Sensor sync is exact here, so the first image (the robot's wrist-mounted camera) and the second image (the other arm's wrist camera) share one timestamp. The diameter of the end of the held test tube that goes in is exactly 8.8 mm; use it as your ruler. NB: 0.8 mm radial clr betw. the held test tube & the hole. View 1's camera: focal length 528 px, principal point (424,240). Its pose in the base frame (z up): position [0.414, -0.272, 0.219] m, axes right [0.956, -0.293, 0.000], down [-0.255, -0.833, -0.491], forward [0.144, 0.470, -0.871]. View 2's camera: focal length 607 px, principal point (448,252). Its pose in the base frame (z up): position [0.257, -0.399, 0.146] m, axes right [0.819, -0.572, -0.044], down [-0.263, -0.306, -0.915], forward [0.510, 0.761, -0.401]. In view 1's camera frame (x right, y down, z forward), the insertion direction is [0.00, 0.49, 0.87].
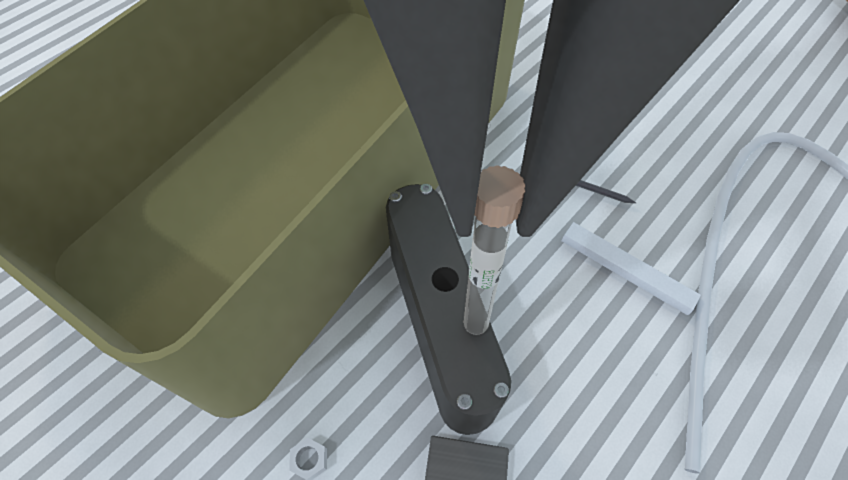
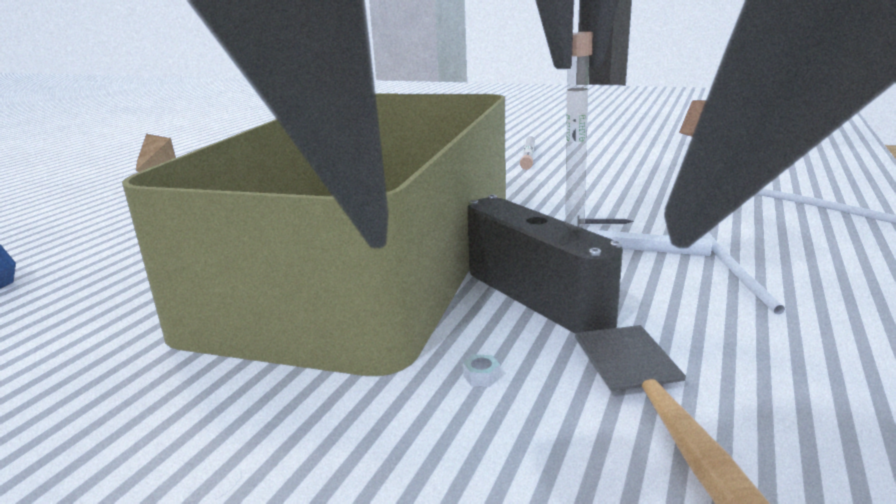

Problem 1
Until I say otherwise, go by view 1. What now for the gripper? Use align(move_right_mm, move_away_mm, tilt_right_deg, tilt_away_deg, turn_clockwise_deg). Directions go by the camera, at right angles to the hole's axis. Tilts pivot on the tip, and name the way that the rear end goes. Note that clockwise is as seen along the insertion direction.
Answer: align(-13.5, 16.5, 1, 0, 0)
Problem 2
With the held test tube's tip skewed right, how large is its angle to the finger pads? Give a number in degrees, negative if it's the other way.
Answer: 1
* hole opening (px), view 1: (445,279)
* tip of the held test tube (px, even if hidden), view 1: (475,326)
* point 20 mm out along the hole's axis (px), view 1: (447,254)
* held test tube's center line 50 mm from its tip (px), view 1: (486,262)
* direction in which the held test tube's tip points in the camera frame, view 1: [0.03, 0.49, 0.87]
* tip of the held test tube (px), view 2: (574,230)
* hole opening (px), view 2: (536,220)
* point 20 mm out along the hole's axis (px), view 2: (537,181)
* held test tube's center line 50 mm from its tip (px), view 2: (576,122)
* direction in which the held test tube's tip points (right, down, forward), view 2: [0.07, 0.91, 0.41]
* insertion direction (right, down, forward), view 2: [0.04, 0.91, 0.40]
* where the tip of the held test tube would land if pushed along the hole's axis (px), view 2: (574,230)
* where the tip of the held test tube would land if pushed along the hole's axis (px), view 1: (475,326)
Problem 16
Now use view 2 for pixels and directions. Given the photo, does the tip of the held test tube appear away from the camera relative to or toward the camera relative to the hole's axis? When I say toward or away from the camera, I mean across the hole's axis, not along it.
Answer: toward
